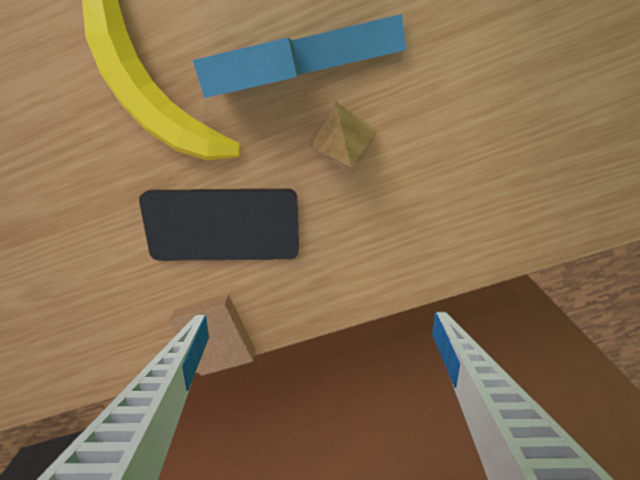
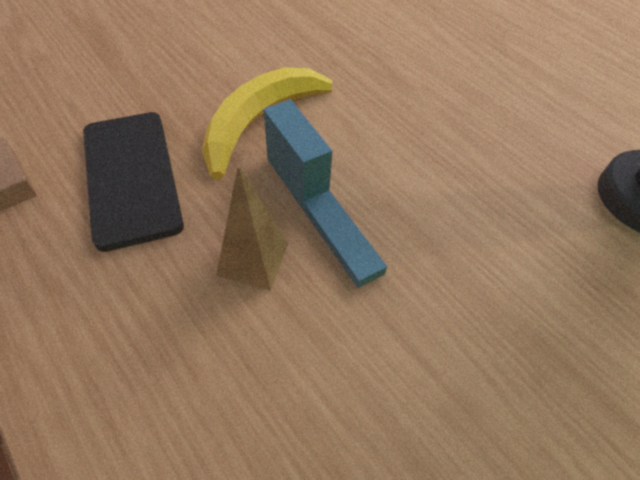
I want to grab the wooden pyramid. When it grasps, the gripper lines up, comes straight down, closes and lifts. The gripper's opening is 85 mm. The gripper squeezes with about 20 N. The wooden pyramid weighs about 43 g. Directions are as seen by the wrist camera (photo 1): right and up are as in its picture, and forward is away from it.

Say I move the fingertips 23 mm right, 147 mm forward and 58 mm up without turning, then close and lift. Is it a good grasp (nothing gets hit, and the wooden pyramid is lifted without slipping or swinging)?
No.

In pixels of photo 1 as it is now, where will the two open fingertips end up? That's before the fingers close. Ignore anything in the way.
[294, 205] and [409, 204]

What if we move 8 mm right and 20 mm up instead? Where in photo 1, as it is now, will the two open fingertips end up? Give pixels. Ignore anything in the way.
[230, 272] and [456, 270]

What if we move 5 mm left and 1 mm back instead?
[193, 326] and [420, 324]

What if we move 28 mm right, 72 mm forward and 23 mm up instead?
[293, 258] and [447, 256]

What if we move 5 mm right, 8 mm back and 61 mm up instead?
[214, 159] and [453, 157]
